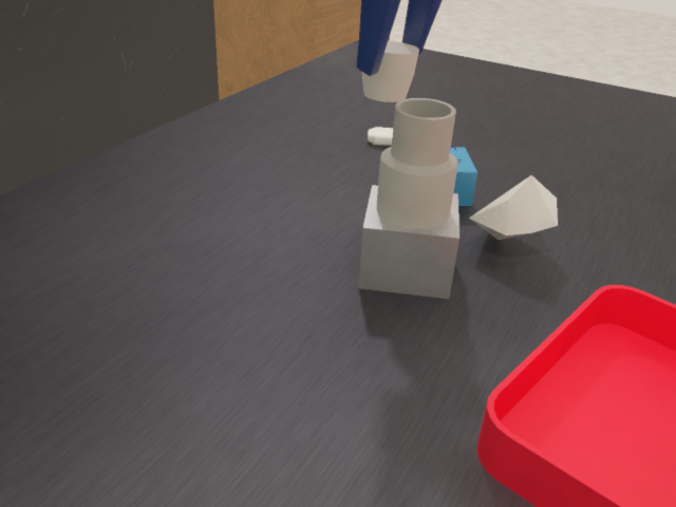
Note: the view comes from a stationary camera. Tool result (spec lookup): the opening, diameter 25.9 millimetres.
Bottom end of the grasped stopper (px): [384, 95]

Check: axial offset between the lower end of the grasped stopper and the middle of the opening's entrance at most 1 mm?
No
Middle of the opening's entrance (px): [425, 108]
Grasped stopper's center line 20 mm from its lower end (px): [389, 54]
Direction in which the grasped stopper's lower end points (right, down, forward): [-0.09, 0.86, 0.50]
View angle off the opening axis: 70°
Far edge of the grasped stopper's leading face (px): [385, 90]
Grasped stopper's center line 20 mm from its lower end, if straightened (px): [388, 55]

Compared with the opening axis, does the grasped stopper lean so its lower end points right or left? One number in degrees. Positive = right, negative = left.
-2
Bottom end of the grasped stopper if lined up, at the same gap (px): [426, 97]
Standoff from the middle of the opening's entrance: 5.7 mm
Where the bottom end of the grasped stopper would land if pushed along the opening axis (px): [383, 106]
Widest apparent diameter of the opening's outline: 52 px
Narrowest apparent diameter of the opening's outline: 18 px

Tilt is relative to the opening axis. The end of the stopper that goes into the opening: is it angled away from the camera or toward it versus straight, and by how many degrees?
Toward the camera, 3°
